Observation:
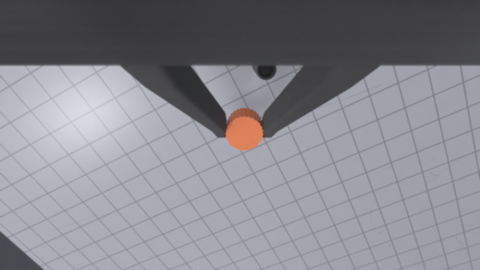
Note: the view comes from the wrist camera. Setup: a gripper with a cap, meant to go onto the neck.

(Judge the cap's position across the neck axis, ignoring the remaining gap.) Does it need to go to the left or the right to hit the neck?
right

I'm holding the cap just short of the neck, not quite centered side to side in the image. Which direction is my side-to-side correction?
Rightward.

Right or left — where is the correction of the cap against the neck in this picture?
Right

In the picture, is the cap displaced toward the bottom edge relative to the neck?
Yes

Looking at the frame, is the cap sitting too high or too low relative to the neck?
Too low

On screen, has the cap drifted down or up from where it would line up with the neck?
Down
